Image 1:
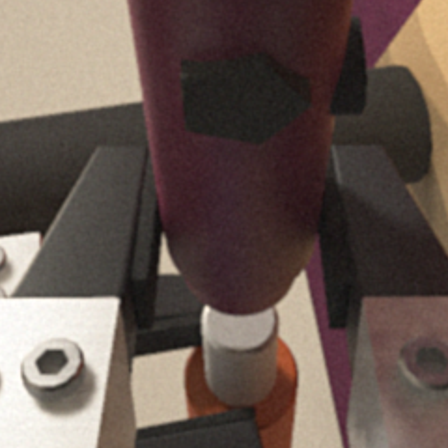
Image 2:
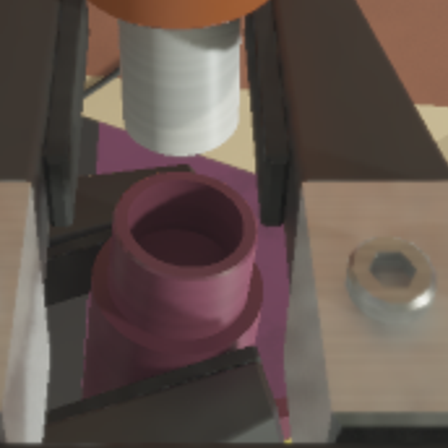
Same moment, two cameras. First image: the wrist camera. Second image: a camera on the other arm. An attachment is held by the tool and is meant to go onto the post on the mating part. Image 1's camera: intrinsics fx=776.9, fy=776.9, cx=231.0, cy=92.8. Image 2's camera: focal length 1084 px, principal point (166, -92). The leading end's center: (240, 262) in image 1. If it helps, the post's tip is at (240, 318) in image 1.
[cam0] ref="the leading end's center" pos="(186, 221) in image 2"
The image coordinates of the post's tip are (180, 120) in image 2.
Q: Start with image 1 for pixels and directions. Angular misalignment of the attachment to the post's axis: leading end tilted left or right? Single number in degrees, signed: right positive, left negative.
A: 0

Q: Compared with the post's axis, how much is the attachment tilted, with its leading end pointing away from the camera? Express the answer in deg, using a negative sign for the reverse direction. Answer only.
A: +6

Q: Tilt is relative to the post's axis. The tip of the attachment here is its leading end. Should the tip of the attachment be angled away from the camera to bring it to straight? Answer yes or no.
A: no
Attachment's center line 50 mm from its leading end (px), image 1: (239, 7)
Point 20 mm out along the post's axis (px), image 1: (240, 243)
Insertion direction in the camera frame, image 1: [0.01, 0.71, 0.71]
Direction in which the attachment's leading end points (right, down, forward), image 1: [0.01, 0.63, 0.78]
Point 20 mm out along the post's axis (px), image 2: (182, 255)
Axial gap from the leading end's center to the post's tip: 14.8 mm
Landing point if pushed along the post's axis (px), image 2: (184, 119)
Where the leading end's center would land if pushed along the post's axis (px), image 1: (240, 315)

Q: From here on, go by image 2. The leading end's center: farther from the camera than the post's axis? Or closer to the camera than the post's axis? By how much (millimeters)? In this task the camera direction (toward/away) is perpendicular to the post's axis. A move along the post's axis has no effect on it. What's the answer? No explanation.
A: Farther, 0.1 mm

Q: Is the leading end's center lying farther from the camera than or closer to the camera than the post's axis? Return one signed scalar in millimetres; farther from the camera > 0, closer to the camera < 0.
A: +0.1
